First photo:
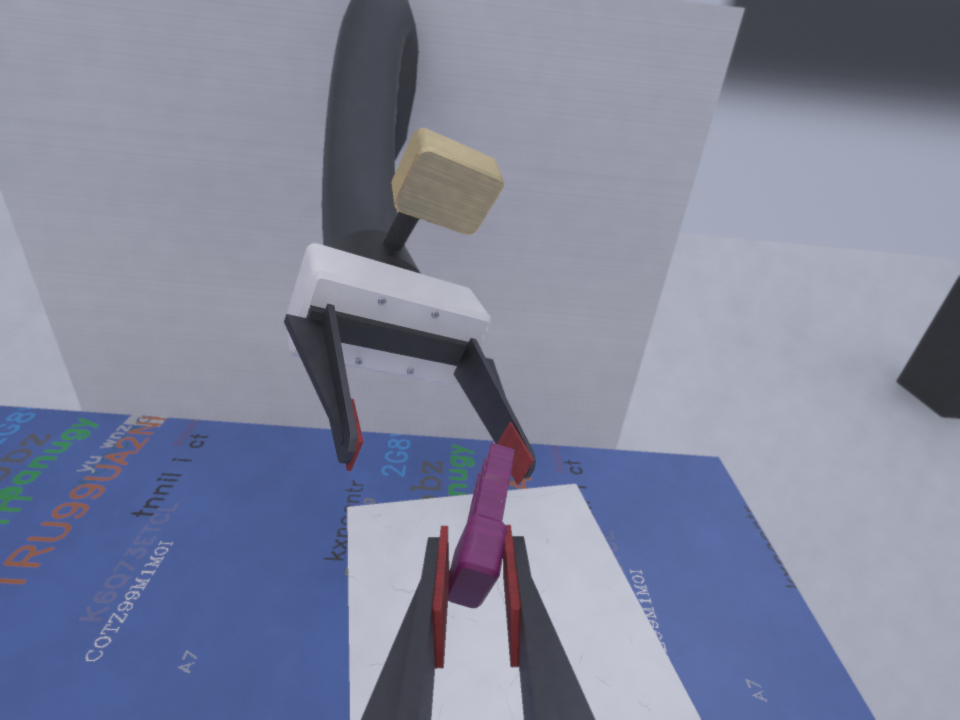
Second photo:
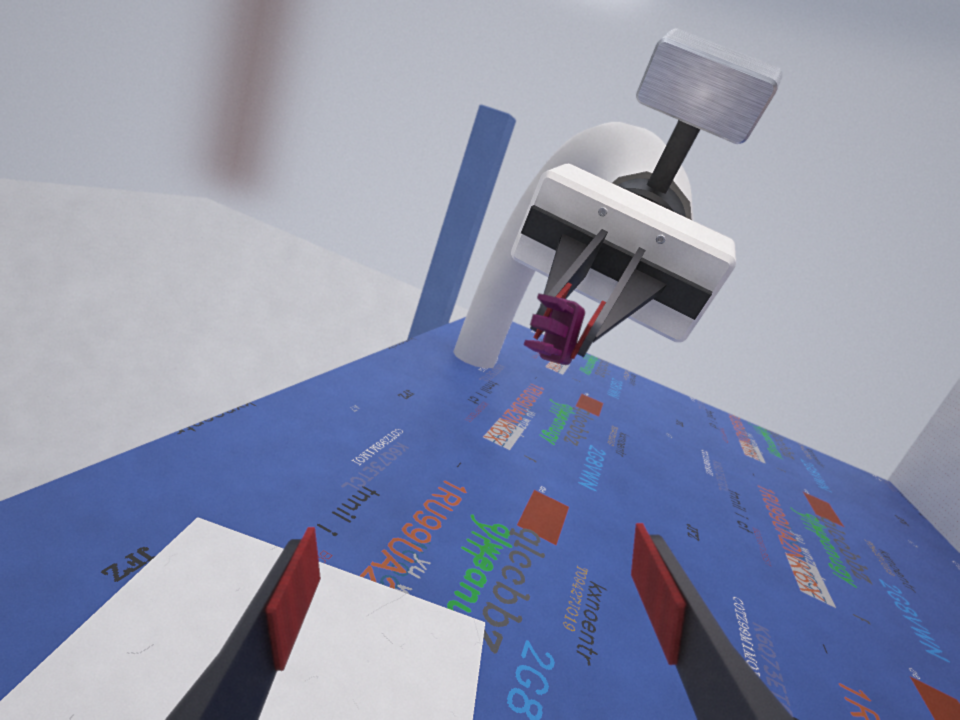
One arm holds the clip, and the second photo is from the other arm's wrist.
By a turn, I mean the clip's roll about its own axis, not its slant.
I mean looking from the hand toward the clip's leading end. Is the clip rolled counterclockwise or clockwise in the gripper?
clockwise

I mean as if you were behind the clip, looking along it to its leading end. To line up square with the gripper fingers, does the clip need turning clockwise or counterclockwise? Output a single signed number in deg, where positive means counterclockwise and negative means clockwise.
13
